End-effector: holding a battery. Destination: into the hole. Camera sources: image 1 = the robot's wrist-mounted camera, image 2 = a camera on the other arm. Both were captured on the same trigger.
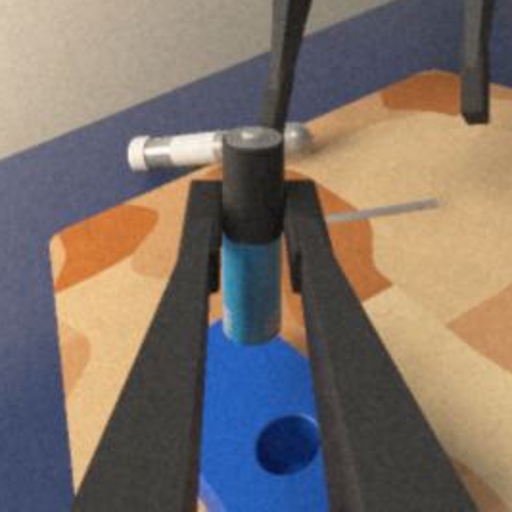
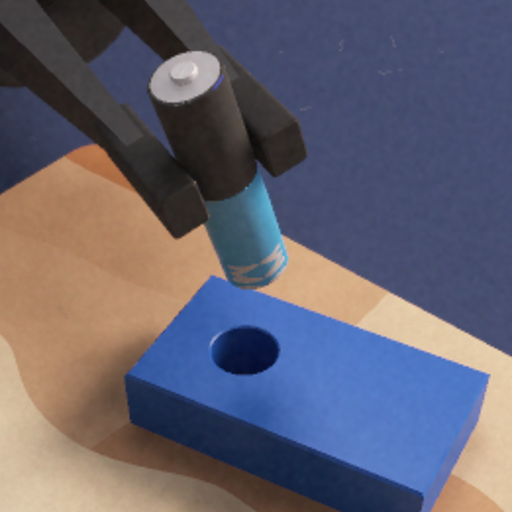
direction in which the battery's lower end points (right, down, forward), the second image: [0.25, 0.50, 0.83]

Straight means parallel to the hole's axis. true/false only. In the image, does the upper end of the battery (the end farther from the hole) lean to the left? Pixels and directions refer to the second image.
true

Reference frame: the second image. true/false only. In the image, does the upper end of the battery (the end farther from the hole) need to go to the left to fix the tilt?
false
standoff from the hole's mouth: 30 mm
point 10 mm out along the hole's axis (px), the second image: (244, 319)
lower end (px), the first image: (252, 326)
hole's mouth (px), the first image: (287, 442)
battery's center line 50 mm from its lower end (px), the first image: (253, 136)
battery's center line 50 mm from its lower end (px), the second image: (184, 76)
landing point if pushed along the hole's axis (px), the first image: (285, 423)
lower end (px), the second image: (256, 264)

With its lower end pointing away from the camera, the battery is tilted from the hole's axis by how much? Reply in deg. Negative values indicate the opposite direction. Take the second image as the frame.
8

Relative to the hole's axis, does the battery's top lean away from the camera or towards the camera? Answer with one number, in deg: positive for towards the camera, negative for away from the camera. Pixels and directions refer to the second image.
8
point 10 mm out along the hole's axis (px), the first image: (276, 410)
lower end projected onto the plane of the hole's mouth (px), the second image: (256, 364)

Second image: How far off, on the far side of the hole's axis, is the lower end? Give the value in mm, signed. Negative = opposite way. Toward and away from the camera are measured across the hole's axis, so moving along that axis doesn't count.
-5

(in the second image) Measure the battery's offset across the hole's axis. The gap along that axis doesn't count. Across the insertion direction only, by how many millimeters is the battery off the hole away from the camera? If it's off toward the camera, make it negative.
-5 mm
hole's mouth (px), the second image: (244, 349)
